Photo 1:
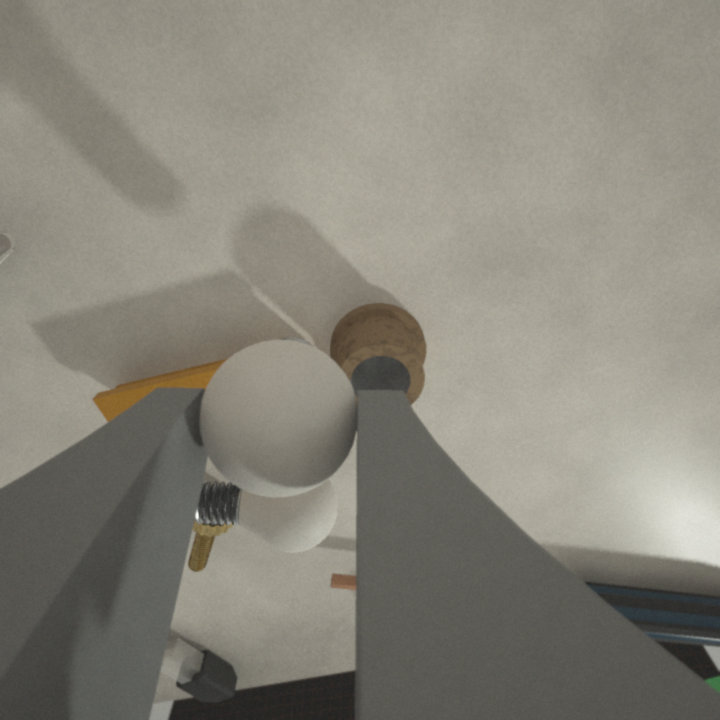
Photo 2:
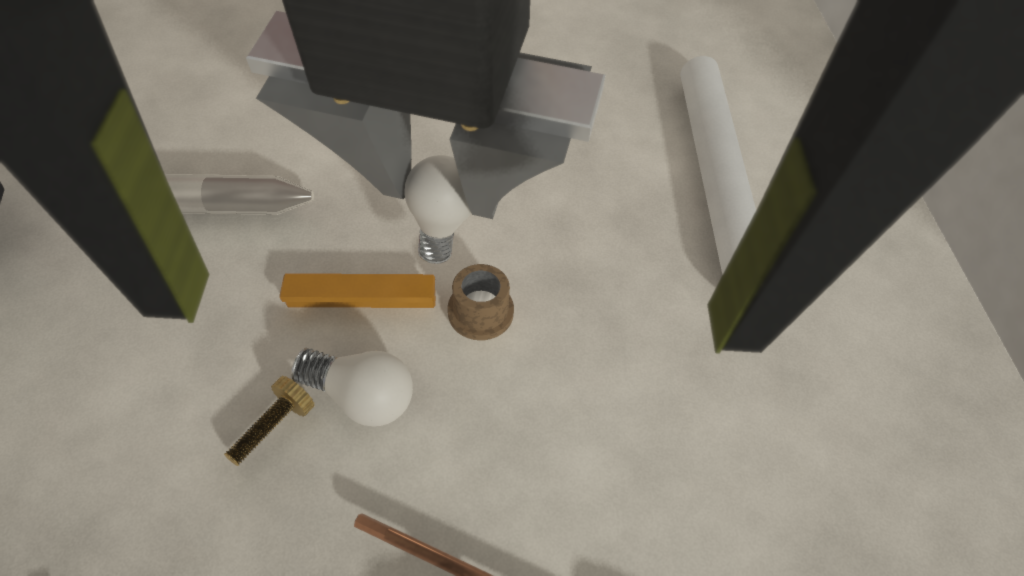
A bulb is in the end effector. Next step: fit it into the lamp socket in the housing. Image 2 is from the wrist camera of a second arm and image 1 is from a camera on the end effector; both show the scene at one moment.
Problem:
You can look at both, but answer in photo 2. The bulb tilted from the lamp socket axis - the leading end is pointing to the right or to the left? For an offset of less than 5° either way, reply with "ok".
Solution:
Left
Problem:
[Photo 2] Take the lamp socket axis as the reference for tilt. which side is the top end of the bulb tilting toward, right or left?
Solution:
right
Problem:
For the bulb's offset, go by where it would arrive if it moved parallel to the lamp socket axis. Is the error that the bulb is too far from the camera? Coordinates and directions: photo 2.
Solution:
Yes
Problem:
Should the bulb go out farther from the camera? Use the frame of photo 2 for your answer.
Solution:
No
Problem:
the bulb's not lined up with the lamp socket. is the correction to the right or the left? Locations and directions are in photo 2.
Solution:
to the right
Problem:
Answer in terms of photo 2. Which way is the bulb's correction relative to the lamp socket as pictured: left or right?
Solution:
Right
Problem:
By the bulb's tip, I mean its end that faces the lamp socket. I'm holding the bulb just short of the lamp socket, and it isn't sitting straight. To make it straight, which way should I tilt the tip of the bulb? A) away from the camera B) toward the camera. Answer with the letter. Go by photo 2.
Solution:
A
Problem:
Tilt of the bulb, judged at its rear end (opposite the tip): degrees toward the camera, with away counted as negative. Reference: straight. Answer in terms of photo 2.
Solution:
-11°
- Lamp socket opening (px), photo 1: (380,381)
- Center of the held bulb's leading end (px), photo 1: (292,363)
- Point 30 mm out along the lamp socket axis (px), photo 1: (388,480)
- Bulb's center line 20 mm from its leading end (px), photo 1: (284,400)
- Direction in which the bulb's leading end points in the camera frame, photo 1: [-0.07, -0.31, 0.95]
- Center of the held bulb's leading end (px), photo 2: (434,253)
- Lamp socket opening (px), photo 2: (481,285)
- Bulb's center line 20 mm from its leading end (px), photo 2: (439,207)
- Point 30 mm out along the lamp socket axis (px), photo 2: (481,228)
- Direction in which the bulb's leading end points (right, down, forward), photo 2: [-0.16, 0.73, 0.66]
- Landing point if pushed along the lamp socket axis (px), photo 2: (434,259)
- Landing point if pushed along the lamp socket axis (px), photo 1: (294,355)
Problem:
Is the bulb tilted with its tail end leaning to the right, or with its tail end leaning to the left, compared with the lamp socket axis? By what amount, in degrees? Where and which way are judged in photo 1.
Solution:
3° right
